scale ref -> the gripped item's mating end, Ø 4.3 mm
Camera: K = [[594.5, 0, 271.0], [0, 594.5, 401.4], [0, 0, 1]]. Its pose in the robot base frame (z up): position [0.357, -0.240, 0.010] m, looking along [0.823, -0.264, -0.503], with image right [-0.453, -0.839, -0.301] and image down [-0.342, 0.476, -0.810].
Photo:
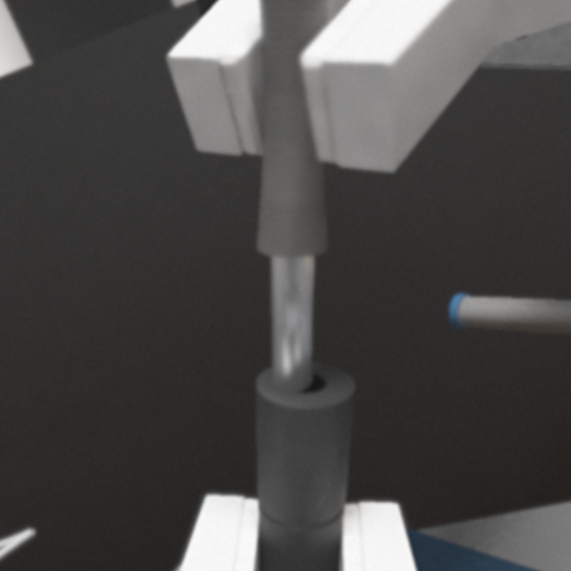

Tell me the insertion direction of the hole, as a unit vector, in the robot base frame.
[0.12, 0.28, -0.95]

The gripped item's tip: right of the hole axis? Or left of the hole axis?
Left

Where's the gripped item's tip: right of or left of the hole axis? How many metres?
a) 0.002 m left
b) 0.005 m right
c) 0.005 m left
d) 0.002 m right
a

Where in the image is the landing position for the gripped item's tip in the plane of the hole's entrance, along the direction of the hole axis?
x=291, y=384

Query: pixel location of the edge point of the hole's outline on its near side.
x=305, y=393

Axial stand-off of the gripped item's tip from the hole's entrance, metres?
0.000 m

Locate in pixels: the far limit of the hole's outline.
x=305, y=373

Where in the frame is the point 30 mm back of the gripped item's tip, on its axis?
x=293, y=80

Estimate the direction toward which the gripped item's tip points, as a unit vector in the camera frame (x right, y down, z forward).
[0.01, 0.86, 0.50]

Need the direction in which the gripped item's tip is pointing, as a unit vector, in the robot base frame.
[0.11, 0.27, -0.96]

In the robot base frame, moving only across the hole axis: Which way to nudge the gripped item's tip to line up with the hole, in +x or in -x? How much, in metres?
0.000 m

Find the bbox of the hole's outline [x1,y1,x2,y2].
[284, 373, 326, 393]

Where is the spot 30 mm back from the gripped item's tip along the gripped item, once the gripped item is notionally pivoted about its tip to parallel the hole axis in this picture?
x=298, y=80

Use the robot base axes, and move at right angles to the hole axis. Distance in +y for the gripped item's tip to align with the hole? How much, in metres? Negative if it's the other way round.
-0.001

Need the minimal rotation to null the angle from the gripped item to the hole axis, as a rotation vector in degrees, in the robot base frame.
[1, -1, 0]

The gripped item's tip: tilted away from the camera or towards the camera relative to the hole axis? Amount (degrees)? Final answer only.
Towards, 0.3°

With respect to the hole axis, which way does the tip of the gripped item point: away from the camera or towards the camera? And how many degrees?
Towards, 0.3°

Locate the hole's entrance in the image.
x=305, y=383

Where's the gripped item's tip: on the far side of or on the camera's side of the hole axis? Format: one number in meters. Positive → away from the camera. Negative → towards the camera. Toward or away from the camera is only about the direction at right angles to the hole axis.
0.000

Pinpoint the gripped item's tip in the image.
x=291, y=383
